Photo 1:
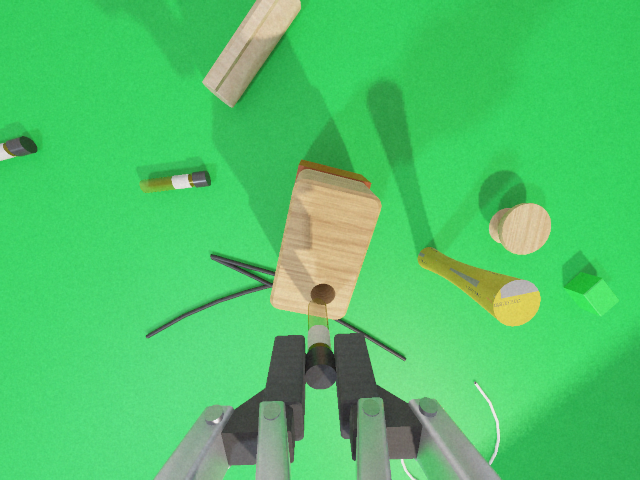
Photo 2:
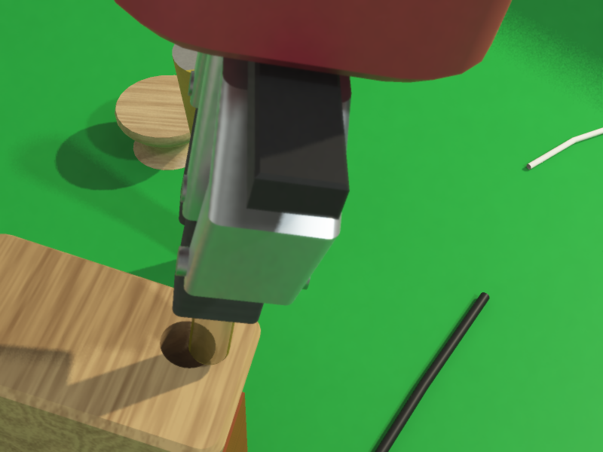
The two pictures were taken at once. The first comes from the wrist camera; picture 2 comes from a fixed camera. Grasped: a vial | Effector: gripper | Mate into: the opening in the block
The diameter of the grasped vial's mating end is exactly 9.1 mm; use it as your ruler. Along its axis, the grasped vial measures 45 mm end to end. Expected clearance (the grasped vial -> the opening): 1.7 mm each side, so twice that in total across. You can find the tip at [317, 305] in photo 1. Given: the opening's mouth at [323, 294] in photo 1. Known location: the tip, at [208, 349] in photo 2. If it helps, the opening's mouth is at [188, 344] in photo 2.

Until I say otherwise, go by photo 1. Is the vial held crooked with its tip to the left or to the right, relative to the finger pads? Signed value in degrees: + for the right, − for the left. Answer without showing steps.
-1
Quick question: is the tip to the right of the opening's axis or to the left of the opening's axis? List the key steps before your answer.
Tip at [317, 305], opening at [323, 294]
Gap along the axis ≈ 3.3 mm
Pushed straight in, it lands at [317, 301]
Its miss has a component of 6.1 px to the left
Scale that way ≈ 1.98 px/mm
Offset = 6.1 / 1.98 = 3.1 mm
Answer: Left
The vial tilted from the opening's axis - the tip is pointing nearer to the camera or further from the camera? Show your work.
If it were straight, the vial would be seen about 35° from end-on
It's seen about 32° from end-on
Its tail end leans 35 - 32 = 3° nearer to the camera, so its tip points further from the camera
Answer: Further
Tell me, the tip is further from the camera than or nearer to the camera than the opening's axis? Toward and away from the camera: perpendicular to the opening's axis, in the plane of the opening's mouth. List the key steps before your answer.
Photo 1: tip at [317, 305], opening at [323, 294]
Photo 2: tip at [208, 349], opening at [188, 344]
Let g be the gap along the axis, d the offset away from photo 1's camera, and s the offset to the right in photo 1
s ≈ -3.1 mm
In photo 1 it looks 5.4 mm out along the axis: 0.54 g + 0.84 d + 0.02 s = 5.4
In photo 2 it looks 4.7 mm across the axis (right is positive): 0.99 d - 0.15 s = 4.7
Solving: g = 3.5 mm, d = 4.3 mm
Answer: Further
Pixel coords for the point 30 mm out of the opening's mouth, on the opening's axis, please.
[325, 336]
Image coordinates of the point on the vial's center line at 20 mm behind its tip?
[318, 331]
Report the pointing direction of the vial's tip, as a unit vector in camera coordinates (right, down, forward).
[-0.04, -0.32, 0.95]
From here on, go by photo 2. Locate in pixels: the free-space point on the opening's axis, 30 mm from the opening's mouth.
[207, 262]
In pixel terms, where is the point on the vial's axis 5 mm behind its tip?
[210, 336]
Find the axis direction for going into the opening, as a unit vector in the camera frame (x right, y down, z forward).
[-0.22, 0.65, 0.73]
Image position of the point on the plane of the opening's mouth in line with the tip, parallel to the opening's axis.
[206, 357]
